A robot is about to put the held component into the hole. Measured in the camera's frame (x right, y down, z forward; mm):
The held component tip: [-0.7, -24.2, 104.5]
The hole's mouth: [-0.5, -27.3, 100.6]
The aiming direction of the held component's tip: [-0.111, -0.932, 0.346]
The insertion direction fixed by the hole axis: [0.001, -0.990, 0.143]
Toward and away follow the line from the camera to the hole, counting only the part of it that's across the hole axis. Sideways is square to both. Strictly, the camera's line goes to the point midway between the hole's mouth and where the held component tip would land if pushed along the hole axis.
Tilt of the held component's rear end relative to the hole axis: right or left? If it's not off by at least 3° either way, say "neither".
Right

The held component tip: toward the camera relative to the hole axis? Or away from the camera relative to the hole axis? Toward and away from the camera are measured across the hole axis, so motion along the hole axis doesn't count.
Away

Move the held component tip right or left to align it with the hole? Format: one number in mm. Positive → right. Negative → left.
0.1

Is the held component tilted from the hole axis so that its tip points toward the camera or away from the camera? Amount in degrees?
Away, 12.2°
